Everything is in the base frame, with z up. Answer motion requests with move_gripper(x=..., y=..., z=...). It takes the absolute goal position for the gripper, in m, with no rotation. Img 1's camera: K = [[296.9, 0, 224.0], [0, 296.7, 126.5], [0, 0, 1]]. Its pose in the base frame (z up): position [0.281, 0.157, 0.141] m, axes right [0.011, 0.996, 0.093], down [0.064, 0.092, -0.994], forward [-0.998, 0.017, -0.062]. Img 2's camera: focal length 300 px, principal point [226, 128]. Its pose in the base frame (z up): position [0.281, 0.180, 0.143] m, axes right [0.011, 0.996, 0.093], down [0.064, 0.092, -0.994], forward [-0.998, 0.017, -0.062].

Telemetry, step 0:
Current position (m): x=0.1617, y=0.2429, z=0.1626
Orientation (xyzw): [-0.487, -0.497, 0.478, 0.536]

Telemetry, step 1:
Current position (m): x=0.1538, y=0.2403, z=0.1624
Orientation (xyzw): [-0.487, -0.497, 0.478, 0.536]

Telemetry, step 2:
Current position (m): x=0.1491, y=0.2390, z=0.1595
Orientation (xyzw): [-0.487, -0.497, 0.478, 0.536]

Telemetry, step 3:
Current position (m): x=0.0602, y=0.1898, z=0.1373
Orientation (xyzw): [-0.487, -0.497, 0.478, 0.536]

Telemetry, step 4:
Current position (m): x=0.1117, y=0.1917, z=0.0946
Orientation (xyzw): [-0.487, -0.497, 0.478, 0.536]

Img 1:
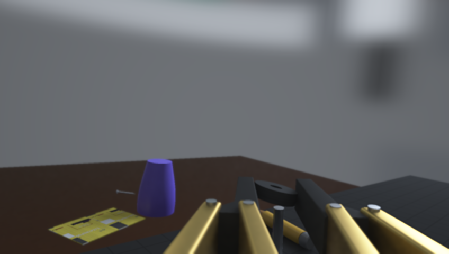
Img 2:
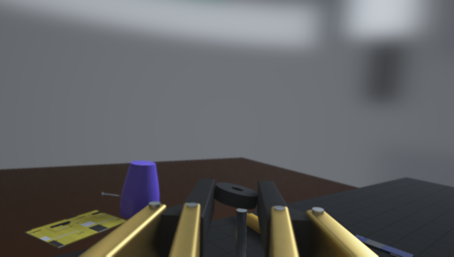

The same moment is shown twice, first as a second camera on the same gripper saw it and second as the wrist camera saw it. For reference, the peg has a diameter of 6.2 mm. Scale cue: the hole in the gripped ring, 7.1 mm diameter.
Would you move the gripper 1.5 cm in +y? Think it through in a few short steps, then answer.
Now at x=0.1117, y=0.1917, z=0.0946
Move by x=0.0000, y=0.0150, z=0.0000
x: 0.1117 + 0.0000 = 0.1117
y: 0.1917 + 0.0150 = 0.2067
z: 0.0946 + 0.0000 = 0.0946
Answer: move_gripper(x=0.1117, y=0.2067, z=0.0946)
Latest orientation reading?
[-0.487, -0.497, 0.478, 0.536]
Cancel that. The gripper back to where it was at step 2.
move_gripper(x=0.1491, y=0.2390, z=0.1595)
